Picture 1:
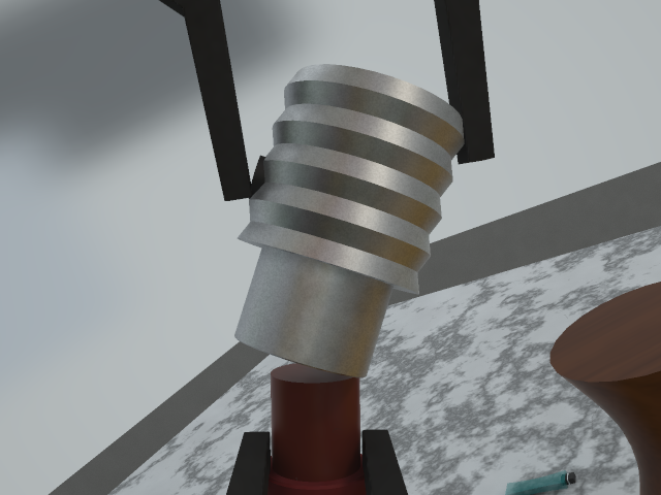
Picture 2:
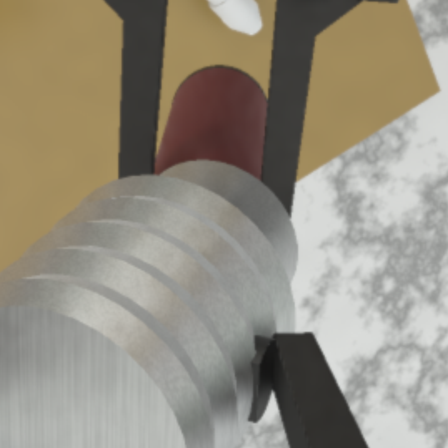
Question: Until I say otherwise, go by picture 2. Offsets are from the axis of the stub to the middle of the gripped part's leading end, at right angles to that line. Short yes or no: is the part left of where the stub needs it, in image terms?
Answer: No
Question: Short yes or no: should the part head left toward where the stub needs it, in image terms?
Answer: Yes
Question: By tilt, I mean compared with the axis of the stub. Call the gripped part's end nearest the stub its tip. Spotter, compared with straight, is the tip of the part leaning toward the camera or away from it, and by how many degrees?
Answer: Toward the camera, 7°
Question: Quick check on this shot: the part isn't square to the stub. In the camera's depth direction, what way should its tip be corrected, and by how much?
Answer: Away from the camera, 7°
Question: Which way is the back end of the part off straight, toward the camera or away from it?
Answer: Away from the camera, by 7°.
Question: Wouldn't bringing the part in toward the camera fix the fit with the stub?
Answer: No
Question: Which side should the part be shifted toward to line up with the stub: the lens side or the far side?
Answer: the far side
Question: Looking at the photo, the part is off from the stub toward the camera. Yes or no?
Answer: Yes
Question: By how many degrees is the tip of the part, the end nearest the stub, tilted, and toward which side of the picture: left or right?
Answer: 18° to the right
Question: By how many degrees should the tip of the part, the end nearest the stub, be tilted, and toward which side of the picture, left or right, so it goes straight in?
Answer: 18° to the left
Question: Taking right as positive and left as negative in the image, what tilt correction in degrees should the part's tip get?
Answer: -18°
